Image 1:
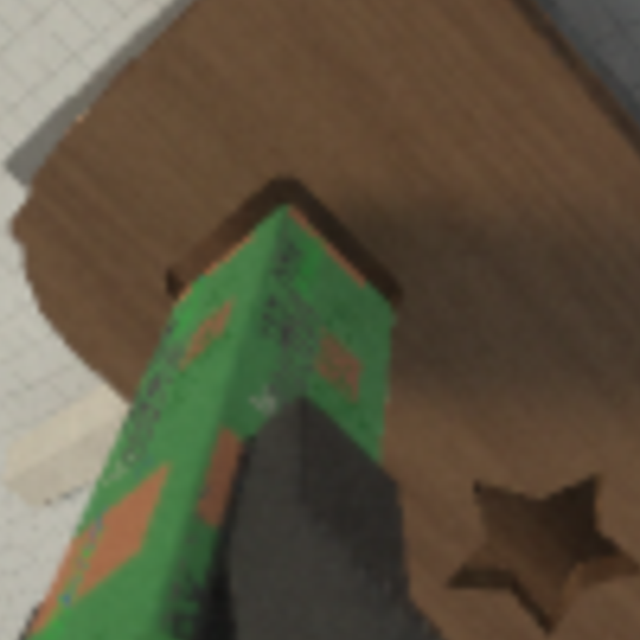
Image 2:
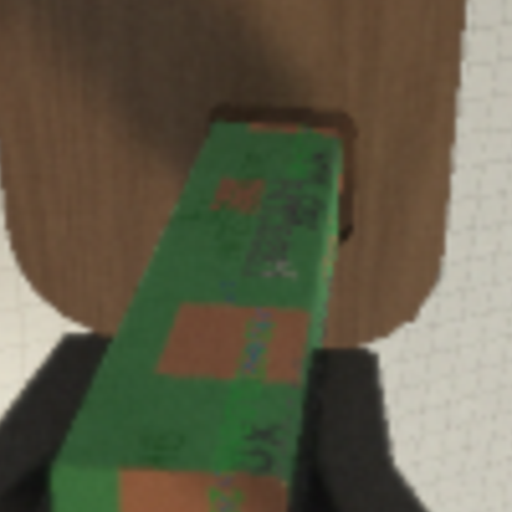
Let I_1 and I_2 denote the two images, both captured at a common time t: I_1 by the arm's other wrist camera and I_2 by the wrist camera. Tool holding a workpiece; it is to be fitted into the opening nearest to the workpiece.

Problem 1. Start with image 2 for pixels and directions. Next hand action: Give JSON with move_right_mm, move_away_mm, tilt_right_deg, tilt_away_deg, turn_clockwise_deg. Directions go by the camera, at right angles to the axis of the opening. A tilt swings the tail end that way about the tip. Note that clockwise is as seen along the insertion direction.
{"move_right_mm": 0.5, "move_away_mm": 0.6, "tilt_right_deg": 0, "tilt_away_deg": 0, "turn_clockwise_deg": 0}
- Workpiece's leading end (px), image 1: [286, 307]
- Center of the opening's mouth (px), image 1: [284, 289]
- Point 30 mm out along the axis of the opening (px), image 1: [254, 398]
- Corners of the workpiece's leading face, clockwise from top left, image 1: [174, 299], [288, 200], [397, 314], [284, 406]
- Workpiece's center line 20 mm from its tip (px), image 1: [267, 379]
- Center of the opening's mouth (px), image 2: [281, 176]
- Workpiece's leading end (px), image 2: [276, 184]
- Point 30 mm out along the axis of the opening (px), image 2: [258, 263]
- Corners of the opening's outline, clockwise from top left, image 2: [207, 102], [358, 111], [351, 247], [209, 238]
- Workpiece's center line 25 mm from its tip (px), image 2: [255, 257]
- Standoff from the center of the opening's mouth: 5 mm
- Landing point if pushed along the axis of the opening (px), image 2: [279, 172]
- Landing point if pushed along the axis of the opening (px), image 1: [290, 291]
